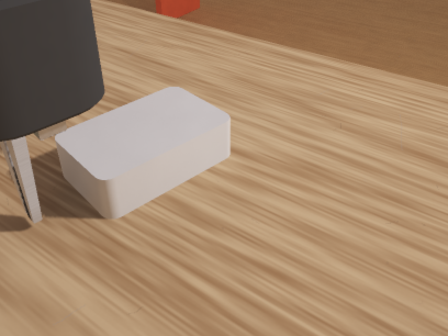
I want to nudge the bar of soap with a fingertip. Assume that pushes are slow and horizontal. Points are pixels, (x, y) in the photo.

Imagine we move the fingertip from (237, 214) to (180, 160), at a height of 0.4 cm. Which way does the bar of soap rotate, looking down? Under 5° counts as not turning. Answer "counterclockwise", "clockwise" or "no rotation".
counterclockwise
